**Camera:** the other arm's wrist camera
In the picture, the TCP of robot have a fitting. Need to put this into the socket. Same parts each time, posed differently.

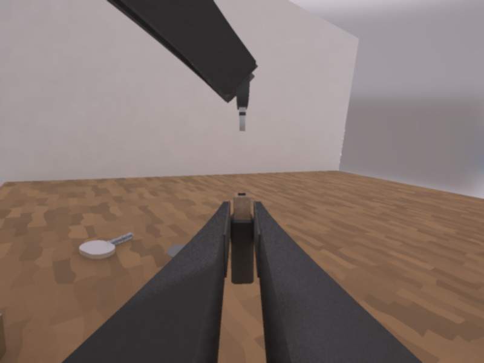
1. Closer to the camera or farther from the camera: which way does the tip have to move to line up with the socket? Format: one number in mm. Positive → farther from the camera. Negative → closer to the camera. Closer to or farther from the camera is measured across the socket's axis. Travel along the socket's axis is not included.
0.0

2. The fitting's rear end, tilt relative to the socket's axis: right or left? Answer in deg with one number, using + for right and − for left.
0

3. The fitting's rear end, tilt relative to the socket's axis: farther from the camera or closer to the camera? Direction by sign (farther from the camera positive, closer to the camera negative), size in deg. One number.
0

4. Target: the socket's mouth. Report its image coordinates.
(241, 194)

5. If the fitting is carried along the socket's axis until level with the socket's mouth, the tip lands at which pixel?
(242, 194)

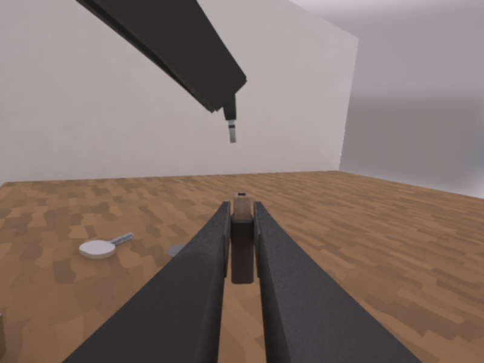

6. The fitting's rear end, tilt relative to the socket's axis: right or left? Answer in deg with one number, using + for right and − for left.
-5

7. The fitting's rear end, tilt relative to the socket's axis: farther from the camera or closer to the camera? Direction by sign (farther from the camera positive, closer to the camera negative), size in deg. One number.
-4

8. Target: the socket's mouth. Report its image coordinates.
(241, 194)

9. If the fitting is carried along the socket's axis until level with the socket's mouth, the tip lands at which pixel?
(234, 194)
